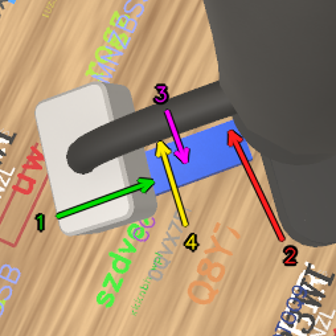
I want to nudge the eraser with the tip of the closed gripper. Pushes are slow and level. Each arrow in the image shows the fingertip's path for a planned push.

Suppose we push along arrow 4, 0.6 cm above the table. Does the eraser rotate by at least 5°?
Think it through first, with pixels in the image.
The push goes from (185, 224) to (160, 143).
In the image, it goes mostly up.
The center of mass is at (194, 158).
The push's line passes left of the center of mass.
Pushing up, left of the center of mass, turns it clockwise.
Answer: Yes.
